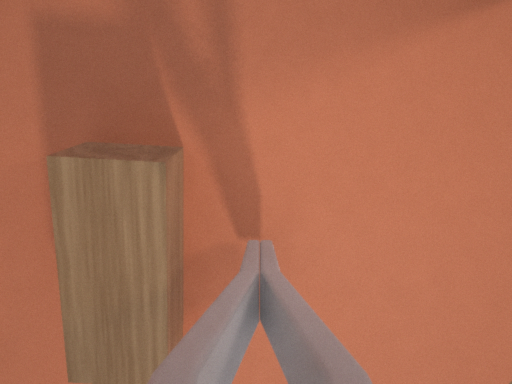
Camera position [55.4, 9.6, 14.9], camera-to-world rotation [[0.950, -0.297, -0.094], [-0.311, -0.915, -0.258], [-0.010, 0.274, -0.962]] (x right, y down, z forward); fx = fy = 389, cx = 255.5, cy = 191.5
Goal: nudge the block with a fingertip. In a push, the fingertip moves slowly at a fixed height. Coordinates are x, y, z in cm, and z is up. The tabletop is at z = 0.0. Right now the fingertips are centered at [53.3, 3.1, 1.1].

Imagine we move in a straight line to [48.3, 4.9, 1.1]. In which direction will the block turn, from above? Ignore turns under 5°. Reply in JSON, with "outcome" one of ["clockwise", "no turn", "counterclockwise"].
{"outcome": "no turn"}

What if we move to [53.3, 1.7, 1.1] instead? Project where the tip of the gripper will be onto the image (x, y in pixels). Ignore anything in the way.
[270, 293]
